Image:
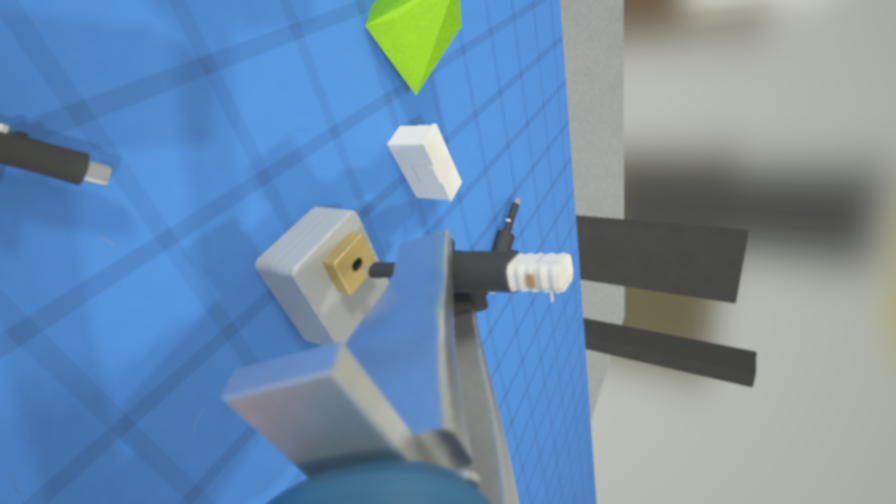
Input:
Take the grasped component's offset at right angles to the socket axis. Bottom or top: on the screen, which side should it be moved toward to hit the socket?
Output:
top
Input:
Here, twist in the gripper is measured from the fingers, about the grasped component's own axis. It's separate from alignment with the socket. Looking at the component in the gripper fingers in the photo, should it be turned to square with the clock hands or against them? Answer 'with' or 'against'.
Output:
against
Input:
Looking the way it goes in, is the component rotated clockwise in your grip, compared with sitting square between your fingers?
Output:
Yes
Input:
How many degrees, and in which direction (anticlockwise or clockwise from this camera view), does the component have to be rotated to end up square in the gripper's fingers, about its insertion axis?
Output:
19°, anticlockwise
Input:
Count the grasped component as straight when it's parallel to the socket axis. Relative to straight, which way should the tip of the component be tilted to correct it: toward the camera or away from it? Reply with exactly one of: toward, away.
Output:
toward
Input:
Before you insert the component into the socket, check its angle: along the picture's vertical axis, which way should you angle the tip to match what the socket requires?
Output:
Up
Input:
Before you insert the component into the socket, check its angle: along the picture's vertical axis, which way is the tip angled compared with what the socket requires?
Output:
Down
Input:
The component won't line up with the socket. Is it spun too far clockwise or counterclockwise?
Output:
It's spun 19° too far clockwise.
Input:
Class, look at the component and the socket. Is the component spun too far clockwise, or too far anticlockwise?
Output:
clockwise
